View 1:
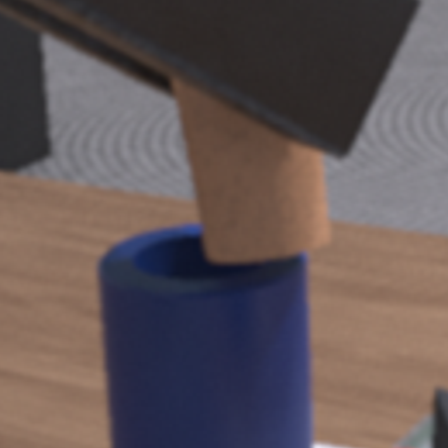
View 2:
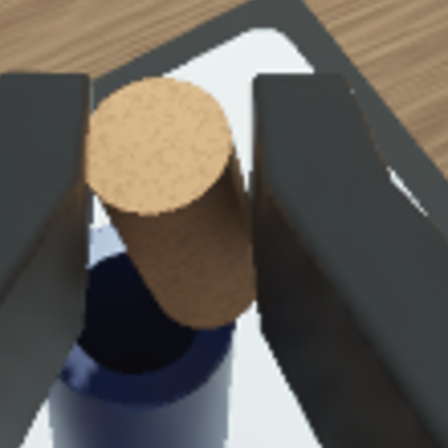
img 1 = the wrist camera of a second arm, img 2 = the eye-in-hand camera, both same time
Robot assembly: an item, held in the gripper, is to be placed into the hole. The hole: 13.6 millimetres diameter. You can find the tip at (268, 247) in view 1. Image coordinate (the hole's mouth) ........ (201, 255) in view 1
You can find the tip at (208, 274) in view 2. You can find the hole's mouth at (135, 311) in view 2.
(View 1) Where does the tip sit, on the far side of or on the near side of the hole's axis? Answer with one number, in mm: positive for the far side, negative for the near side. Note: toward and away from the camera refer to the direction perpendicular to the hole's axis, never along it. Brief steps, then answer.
View 1: tip at (268, 247), hole at (201, 255)
View 2: tip at (208, 274), hole at (135, 311)
Let g be the gap along the axis, d the offset away from view 1's camera, and s the offset to the right in view 1
s ≈ 6.4 mm
In view 1 it looks 0.4 mm out along the axis: 0.94 g + 0.34 d - 0.01 s = 0.4
In view 2 it looks 7.6 mm across the axis (right is positive): -0.83 d + 0.56 s = 7.6
Solving: g = 2.2 mm, d = -4.8 mm
Answer: -4.8
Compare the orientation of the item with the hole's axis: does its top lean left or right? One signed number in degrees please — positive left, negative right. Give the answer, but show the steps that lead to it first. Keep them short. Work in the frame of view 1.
Tip at (268, 247)
10 mm back along its center line: (252, 143)
If it were straight, that would be at (264, 145)
The difference has a component of 10.9 px left
At about 10.79 px/mm, that's 10.9 / 10.79 = 1.0 mm
Its top leans asin(1.0 / 10) = 6° that way, so its tip points right
Answer: 6
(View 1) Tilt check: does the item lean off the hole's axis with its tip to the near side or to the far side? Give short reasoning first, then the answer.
If it were straight, the item would be seen about 71° from end-on
It's seen about 80° from end-on
Its top leans 80 - 71 = 9° to the far side, so its tip points to the near side
Answer: Near side
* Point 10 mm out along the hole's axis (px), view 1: (196, 157)
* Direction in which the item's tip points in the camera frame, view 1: [0.15, 0.98, 0.12]
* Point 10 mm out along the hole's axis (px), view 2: (133, 267)
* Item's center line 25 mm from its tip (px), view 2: (159, 155)
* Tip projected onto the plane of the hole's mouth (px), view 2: (208, 283)
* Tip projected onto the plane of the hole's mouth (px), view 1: (269, 269)
